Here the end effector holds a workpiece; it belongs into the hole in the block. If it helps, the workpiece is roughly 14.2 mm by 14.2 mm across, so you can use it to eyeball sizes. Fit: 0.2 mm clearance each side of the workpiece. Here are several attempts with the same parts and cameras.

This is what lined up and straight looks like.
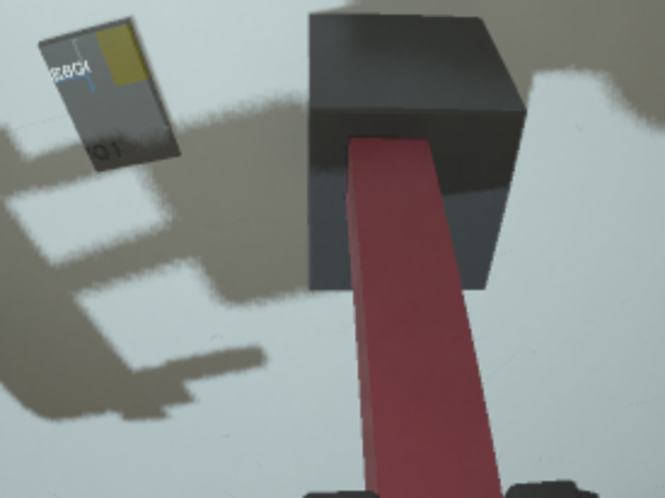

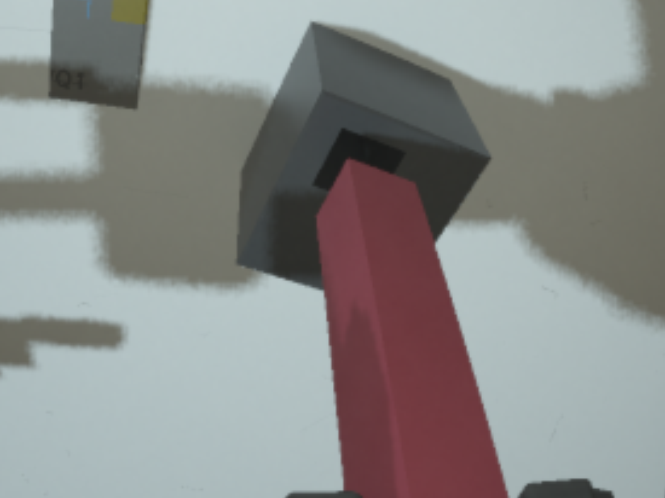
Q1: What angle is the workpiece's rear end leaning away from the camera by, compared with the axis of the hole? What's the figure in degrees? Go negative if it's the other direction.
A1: 0

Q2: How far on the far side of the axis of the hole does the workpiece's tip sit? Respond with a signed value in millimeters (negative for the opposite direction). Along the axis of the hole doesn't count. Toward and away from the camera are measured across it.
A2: -0.2

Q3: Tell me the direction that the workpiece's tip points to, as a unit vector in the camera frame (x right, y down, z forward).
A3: [-0.04, -0.59, 0.81]

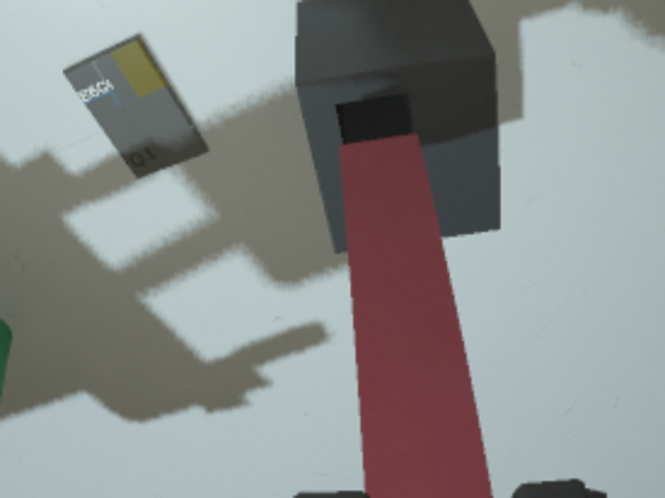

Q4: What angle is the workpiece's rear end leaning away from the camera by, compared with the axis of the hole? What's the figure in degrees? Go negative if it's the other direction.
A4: 0

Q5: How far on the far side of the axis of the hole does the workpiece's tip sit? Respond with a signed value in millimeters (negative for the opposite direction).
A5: -0.1

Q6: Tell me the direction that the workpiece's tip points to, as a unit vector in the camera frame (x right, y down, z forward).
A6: [-0.01, -0.67, 0.75]
